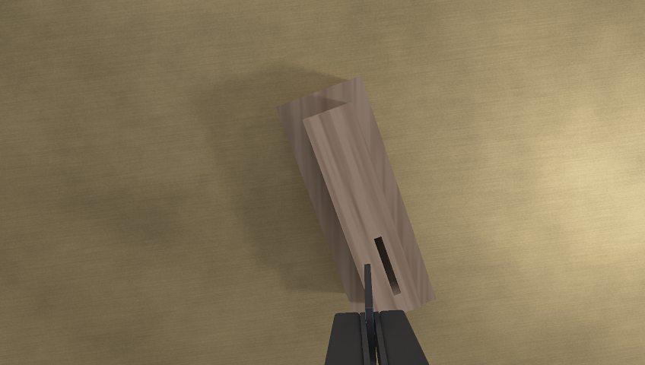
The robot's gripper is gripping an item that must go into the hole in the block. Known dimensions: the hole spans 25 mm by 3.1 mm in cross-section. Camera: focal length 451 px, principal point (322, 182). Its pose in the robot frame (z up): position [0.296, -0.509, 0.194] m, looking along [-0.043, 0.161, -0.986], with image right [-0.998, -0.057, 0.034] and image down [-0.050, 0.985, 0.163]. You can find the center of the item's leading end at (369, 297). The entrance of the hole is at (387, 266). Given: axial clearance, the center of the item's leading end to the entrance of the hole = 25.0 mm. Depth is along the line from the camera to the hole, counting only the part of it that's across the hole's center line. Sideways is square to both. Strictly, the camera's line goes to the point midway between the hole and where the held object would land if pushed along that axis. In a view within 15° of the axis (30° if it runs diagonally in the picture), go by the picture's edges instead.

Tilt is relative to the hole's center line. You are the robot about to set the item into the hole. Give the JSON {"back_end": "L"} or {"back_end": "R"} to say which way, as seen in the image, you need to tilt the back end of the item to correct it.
{"back_end": "R"}

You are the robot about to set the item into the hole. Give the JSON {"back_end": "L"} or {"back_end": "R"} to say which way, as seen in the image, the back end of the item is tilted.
{"back_end": "L"}

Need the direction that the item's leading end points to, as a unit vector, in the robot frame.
[-0.11, -0.03, -0.99]

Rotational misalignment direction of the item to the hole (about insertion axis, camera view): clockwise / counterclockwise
clockwise

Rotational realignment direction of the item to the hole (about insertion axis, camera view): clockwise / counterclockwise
counterclockwise

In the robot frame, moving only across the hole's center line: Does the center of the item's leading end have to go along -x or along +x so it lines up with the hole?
-x

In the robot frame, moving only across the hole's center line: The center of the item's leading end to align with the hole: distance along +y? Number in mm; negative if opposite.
-2

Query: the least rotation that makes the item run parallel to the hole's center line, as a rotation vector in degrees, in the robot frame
[2, -7, 0]
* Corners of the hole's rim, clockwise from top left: (373, 239), (381, 236), (401, 293), (393, 295)
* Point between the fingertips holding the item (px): (370, 328)
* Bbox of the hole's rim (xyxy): [373, 236, 401, 295]
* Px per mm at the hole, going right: 2.5
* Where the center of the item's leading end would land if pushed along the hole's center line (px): (360, 271)
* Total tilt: 7°
